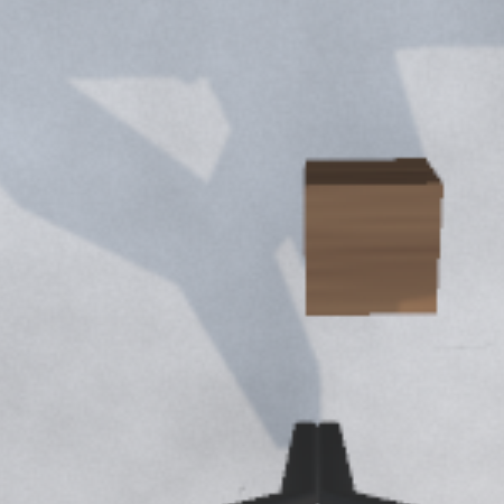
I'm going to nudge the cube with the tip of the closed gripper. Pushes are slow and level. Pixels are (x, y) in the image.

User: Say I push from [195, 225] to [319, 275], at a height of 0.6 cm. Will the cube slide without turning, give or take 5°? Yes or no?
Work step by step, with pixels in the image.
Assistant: In the image, it goes mostly right.
The center of mass is at [368, 234]. Projected to the push's height, it's at [366, 227].
The push's line passes below the center of mass.
Pushing right, below the center of mass, turns it counterclockwise.
Answer: No
